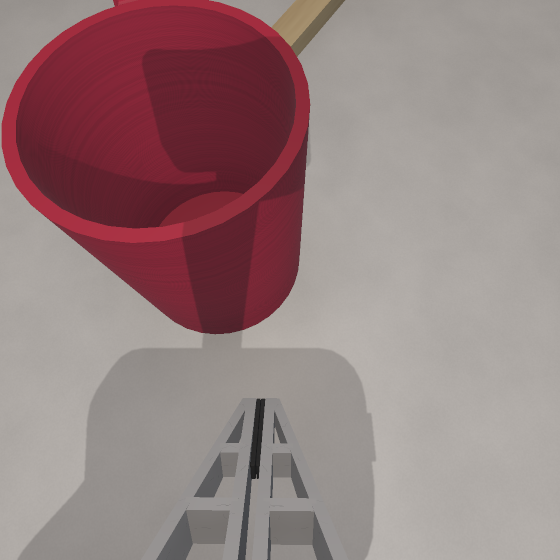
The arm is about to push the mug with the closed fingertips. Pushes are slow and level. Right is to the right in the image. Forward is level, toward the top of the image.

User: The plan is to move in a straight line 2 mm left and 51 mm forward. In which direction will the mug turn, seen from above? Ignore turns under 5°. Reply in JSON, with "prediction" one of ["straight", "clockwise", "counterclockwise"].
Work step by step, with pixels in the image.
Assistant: The push goes from (261, 404) to (258, 275).
In the image, it goes mostly up.
The center of mass is at (199, 200). Projected to the push's height, it's at (208, 221).
The push's line passes right of the center of mass.
Pushing up, right of the center of mass, turns it counterclockwise.
Answer: {"prediction": "counterclockwise"}
